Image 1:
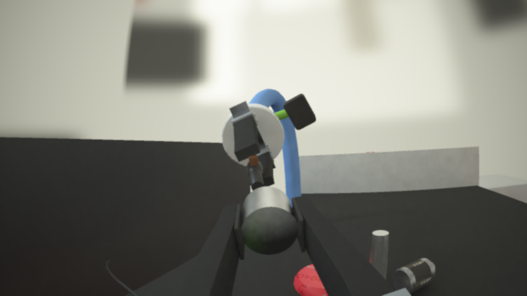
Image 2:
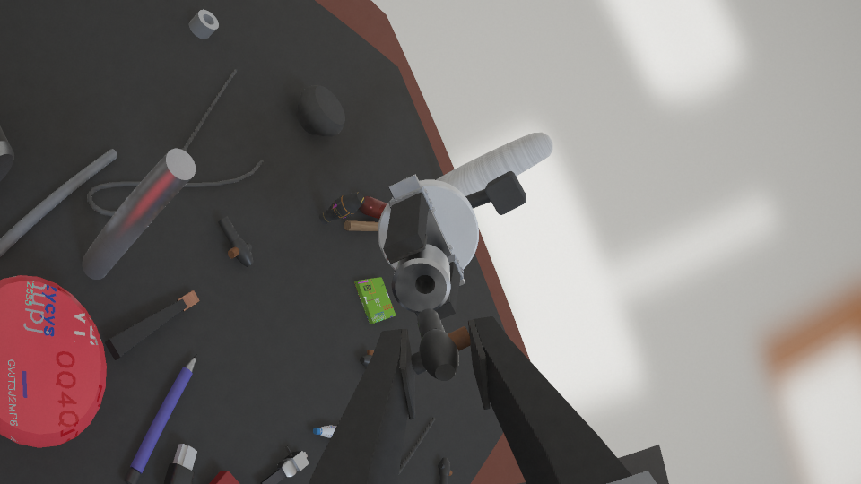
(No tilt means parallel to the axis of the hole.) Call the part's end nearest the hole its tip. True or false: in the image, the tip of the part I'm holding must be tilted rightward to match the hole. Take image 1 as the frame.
False
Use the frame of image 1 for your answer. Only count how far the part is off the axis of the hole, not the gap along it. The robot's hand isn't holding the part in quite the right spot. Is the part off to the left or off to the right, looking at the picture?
It's off to the left.
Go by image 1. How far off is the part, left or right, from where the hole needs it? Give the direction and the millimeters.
6 mm left
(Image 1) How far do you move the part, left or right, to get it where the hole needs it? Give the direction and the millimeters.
6 mm right
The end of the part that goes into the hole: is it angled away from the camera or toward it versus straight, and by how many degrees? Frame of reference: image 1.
Away from the camera, 9°
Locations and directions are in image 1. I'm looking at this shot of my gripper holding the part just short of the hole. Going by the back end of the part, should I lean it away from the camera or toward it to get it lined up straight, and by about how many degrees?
Away from the camera, 9°
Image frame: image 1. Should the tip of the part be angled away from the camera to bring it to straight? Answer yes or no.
no
